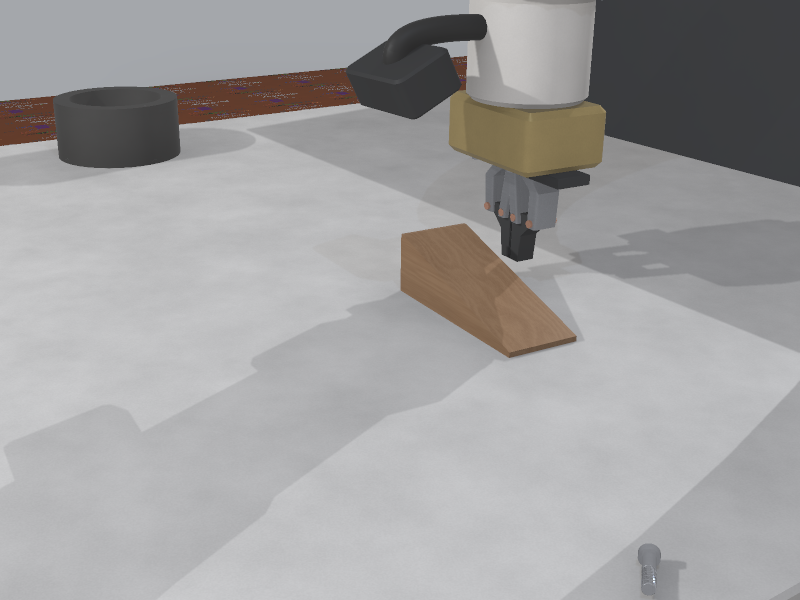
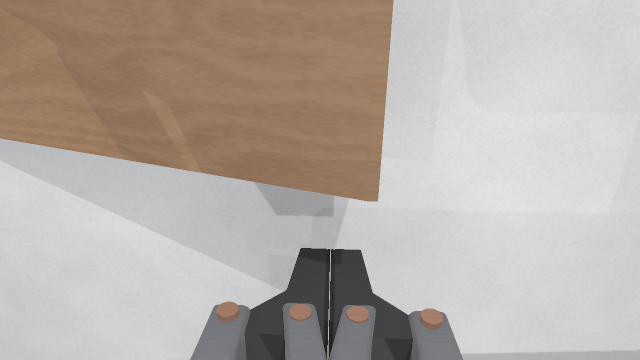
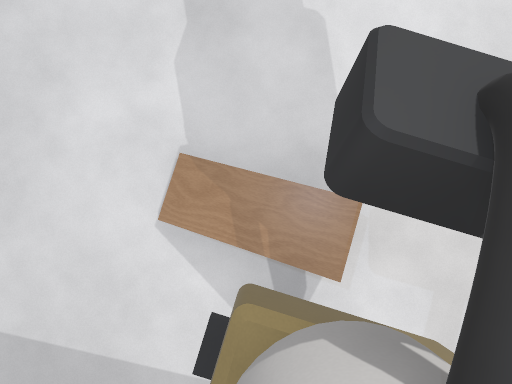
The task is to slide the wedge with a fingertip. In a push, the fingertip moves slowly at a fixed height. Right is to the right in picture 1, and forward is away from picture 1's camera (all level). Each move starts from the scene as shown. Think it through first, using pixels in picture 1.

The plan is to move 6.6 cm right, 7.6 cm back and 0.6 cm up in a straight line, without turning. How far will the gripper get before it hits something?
Path of the gripper's tip: [516, 256] to [655, 295]
Height above the table: 1.1 cm to 1.6 cm
Nothing is in the way.
Answer: All the way

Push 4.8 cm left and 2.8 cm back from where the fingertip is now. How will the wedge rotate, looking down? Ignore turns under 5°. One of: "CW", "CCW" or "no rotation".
Center of mass: [469, 285]
Path: [516, 256] to [439, 271]
Looking along the push, its line passes 3.0 cm right of the center of mass.
Pushing on the right turns it counterclockwise.
Answer: CCW
